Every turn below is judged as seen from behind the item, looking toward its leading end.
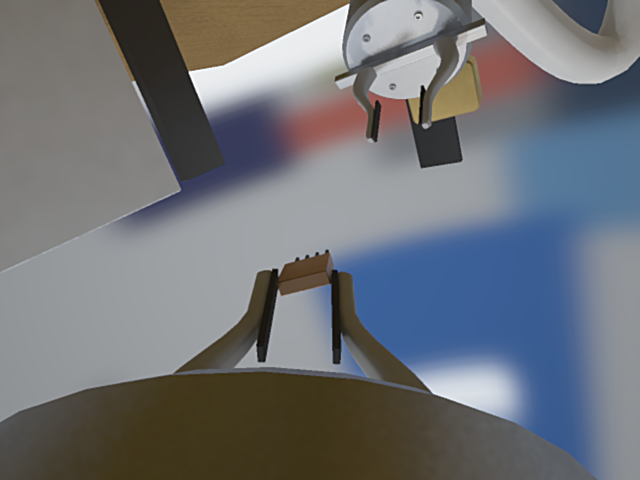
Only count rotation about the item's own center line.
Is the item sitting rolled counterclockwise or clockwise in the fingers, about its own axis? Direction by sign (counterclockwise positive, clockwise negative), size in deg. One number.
18.5
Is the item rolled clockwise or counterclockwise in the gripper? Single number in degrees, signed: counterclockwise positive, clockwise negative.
18.5
